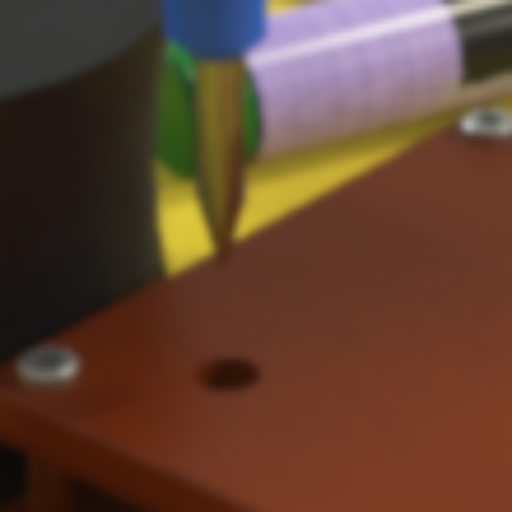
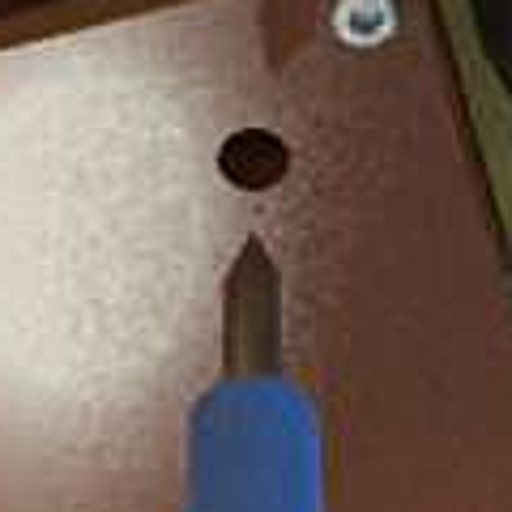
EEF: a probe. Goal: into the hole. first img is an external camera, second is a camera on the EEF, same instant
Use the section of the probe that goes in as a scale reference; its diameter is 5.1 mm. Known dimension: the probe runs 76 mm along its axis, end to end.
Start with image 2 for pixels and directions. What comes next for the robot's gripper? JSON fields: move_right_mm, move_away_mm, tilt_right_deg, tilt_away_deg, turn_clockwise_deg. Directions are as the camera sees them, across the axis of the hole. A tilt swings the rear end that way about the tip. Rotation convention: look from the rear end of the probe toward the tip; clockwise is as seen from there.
{"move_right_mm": 0.0, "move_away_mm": 0.3, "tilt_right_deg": 0, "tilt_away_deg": 0, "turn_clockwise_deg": 0}
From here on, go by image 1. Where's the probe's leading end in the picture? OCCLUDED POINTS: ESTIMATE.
(222, 264)
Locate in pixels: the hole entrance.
(227, 374)
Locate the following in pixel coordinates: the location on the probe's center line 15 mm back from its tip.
(219, 137)
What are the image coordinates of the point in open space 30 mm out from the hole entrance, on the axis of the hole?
(222, 124)
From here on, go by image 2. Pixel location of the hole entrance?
(253, 160)
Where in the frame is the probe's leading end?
(253, 236)
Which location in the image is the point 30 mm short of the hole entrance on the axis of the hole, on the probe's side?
(252, 349)
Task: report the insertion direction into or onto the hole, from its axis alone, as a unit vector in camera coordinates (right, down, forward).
[0.02, -0.48, 0.88]
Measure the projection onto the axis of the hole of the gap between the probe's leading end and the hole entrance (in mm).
13.5
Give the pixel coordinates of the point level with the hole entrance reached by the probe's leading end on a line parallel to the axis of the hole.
(253, 157)
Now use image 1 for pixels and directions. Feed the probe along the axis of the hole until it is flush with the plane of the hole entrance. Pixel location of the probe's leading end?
(225, 375)
